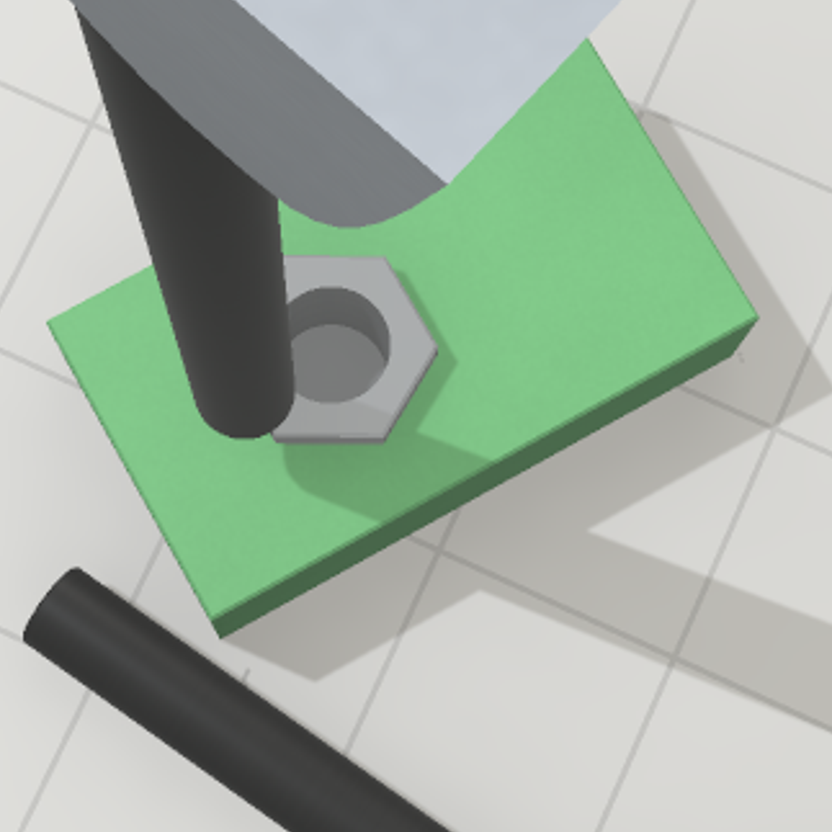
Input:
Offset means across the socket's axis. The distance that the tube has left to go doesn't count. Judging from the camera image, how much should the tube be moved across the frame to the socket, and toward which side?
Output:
9.2 mm toward the right

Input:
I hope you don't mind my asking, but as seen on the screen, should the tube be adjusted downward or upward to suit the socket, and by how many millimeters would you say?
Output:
Upward, 7.7 mm

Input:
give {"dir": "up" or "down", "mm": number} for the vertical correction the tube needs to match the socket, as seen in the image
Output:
{"dir": "up", "mm": 7.7}

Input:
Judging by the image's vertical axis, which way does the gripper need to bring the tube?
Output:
Up
